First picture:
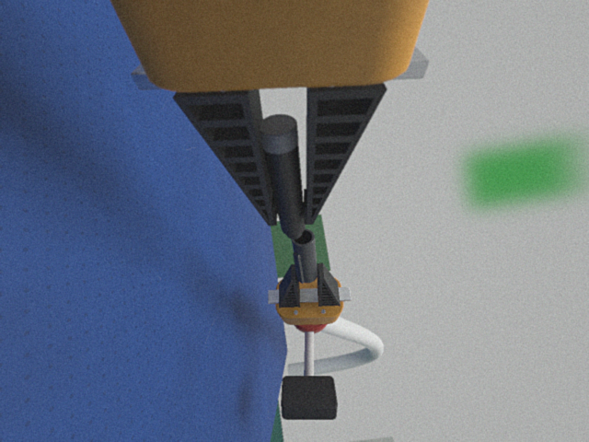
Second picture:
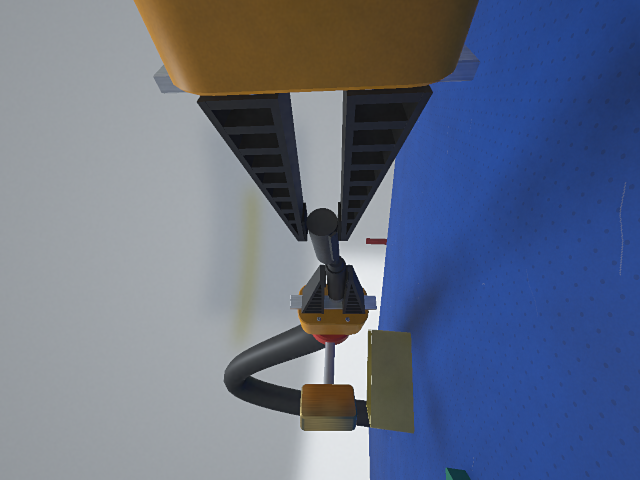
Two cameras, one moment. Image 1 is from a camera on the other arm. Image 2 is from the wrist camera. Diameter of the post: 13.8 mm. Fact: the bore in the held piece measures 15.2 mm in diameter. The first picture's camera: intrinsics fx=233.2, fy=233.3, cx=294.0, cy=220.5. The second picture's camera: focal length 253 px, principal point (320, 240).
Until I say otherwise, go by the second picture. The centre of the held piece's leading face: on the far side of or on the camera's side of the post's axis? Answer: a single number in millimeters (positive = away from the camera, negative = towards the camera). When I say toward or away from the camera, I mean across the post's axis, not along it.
2

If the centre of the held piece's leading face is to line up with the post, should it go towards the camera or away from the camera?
Towards

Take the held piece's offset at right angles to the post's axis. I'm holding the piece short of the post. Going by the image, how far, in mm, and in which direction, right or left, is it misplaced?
6 mm, left

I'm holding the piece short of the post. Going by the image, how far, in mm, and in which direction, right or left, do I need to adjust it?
6 mm, right

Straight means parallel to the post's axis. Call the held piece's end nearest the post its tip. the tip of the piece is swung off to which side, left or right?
right

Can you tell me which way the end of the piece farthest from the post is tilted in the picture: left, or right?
Left

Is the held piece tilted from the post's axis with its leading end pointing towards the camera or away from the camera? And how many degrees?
7.8° away

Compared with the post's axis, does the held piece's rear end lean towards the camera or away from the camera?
Towards
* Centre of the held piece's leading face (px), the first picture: (302, 236)
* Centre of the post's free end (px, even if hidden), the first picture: (294, 236)
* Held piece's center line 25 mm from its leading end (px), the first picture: (305, 255)
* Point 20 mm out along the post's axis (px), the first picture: (296, 248)
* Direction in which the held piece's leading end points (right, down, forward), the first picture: [-0.11, -0.70, -0.71]
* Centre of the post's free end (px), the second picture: (335, 258)
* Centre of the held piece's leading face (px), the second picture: (327, 253)
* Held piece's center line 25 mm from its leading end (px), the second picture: (325, 241)
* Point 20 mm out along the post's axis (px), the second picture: (335, 246)
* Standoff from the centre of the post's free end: 5 mm
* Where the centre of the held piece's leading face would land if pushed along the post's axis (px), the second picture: (327, 256)
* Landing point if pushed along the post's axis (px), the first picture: (302, 233)

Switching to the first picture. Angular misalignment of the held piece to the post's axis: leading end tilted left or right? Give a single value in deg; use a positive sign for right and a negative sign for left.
-0.7

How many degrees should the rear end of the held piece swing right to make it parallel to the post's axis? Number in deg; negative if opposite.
-0.7
